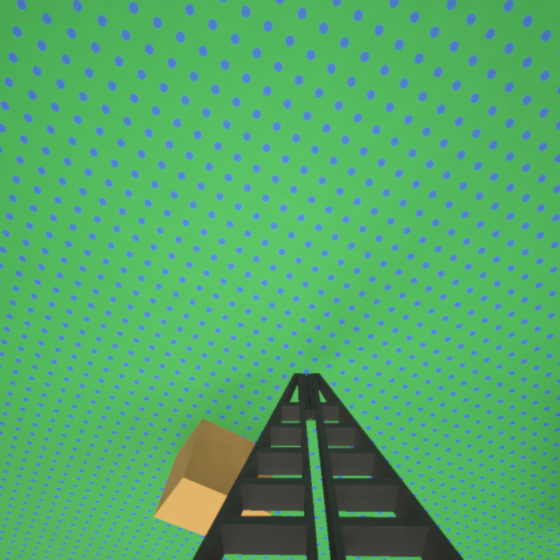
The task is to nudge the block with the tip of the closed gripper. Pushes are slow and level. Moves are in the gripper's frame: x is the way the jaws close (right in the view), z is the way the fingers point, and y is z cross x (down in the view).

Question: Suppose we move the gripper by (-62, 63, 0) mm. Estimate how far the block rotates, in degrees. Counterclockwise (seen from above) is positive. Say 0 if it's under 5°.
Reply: 33
